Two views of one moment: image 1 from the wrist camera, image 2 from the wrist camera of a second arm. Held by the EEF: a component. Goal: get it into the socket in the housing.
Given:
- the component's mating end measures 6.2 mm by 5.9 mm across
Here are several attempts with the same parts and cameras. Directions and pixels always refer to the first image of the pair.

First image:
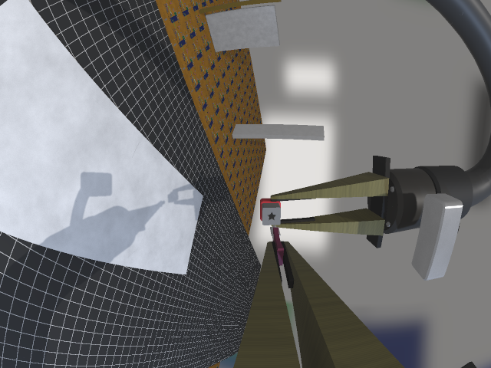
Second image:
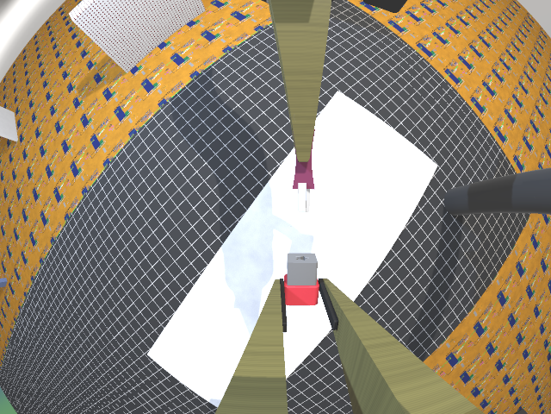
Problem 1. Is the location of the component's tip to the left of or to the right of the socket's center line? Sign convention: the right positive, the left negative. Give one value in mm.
0

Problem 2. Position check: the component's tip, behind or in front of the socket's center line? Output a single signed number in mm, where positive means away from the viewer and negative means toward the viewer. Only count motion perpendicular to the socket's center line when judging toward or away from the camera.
0

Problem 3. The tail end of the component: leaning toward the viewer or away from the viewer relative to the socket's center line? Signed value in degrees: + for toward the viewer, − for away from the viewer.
0
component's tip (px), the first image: [274, 228]

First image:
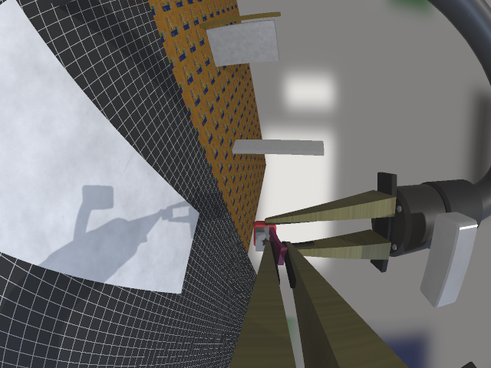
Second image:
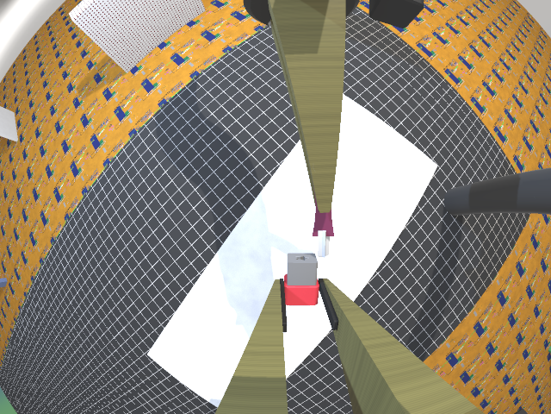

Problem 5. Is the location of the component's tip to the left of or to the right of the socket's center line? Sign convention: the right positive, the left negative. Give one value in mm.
2

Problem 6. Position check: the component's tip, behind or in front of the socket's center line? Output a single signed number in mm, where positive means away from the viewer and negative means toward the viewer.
-11

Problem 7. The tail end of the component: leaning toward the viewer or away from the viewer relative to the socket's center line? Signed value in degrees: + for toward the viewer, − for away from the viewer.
-4
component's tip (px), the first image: [267, 228]

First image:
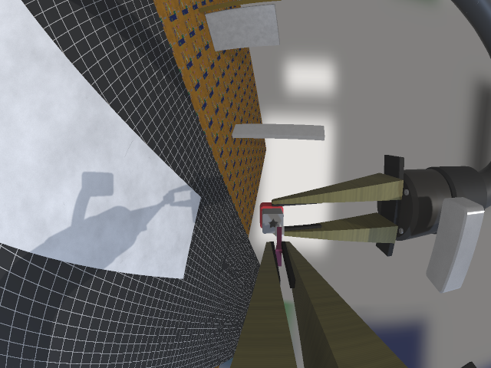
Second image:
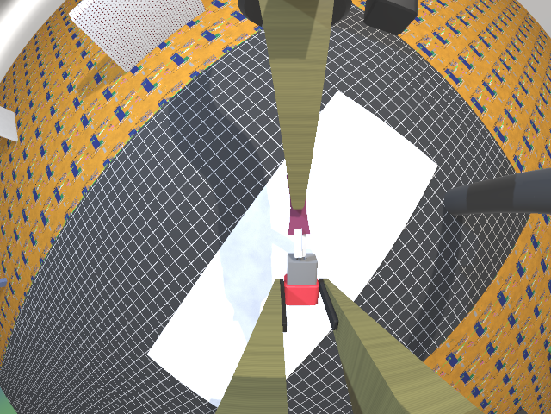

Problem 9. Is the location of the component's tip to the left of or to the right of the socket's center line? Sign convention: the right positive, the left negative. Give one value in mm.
4

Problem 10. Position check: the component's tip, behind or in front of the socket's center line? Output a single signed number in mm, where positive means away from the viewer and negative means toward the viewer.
3

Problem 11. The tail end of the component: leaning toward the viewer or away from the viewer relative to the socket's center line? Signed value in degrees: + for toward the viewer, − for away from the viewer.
0
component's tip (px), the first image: [279, 226]

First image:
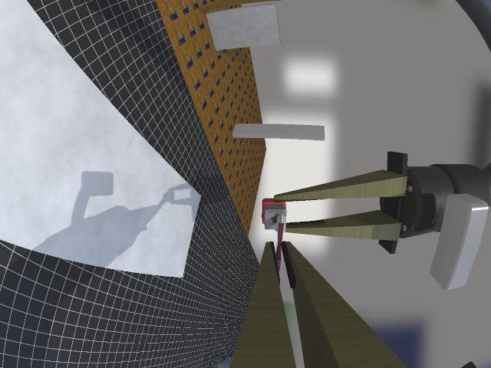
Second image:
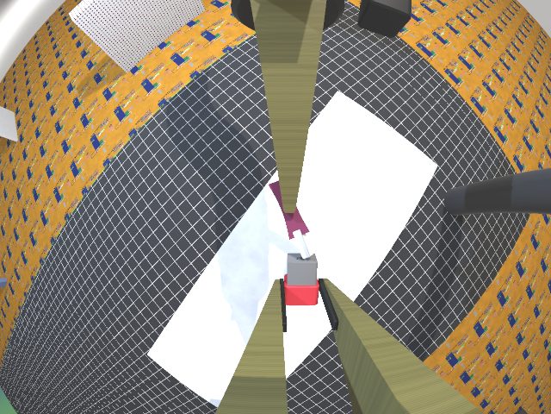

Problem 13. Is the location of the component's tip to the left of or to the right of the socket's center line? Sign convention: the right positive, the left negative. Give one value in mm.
5

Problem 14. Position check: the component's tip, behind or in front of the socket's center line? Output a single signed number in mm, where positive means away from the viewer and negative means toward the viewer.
-1

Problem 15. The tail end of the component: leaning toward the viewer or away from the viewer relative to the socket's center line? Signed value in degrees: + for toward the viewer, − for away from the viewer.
-18
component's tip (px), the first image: [281, 217]

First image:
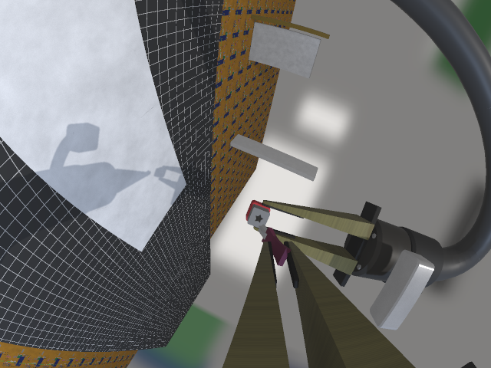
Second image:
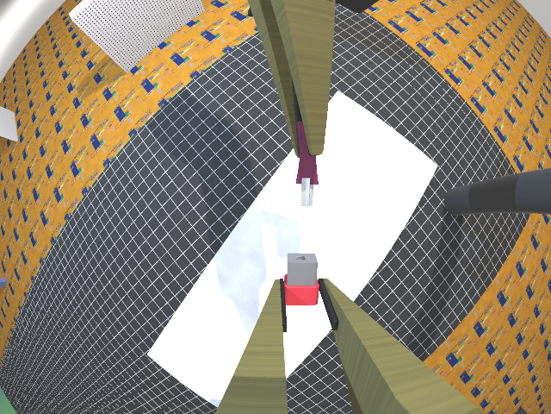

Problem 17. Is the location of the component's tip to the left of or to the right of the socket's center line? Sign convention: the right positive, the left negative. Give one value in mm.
1

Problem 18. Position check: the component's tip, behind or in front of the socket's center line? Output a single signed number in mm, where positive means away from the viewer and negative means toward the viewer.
-1

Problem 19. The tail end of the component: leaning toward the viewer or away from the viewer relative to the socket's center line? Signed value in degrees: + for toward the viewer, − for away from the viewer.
-9
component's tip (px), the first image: [261, 227]
